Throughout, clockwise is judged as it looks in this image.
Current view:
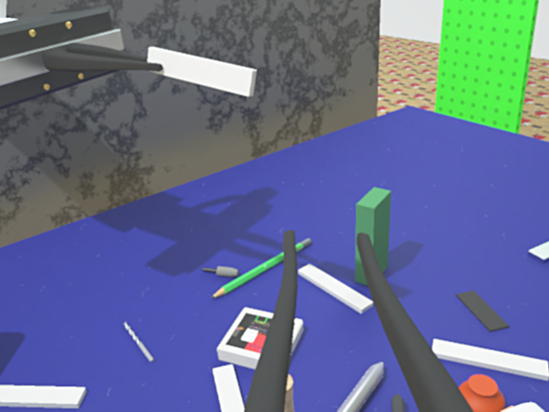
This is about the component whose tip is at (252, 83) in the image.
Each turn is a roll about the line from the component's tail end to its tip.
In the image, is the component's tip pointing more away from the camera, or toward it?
toward
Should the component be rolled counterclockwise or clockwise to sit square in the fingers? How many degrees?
counterclockwise, 14.9°
